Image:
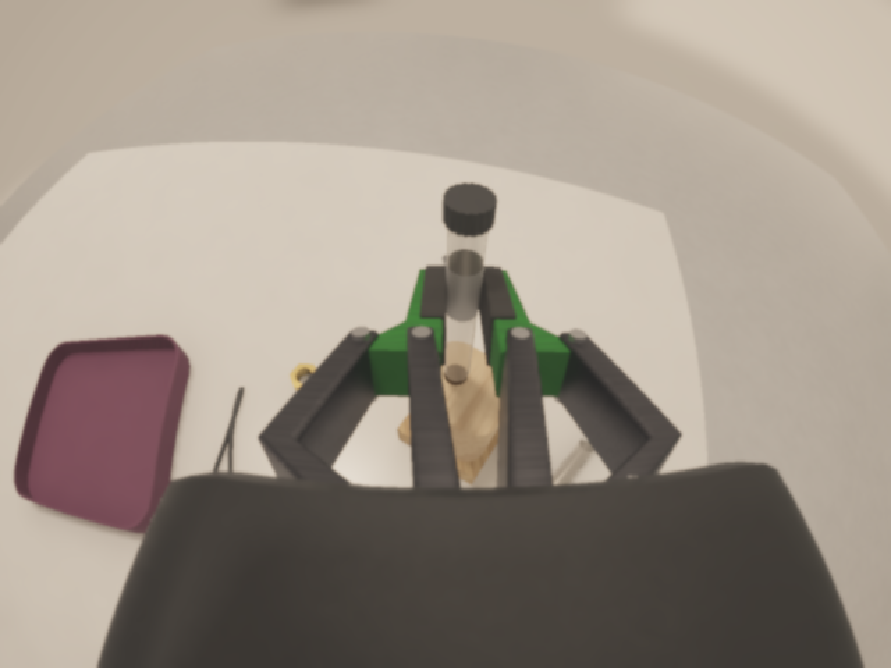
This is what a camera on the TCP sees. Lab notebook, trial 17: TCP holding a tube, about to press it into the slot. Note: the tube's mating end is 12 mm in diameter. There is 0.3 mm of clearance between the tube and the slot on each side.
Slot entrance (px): (455, 374)
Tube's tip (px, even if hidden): (457, 370)
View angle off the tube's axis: 28°
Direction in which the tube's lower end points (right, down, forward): [-0.01, 0.55, 0.84]
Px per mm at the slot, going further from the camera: 1.7
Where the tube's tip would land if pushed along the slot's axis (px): (455, 380)
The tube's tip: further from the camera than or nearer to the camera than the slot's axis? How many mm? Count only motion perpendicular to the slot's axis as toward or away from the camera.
Nearer, 3 mm
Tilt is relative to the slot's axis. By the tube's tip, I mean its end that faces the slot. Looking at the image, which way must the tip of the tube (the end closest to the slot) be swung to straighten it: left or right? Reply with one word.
left
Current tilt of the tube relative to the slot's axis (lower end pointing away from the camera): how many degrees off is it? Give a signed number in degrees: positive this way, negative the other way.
1
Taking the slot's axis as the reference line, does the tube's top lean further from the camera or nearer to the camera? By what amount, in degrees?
Nearer, 1°
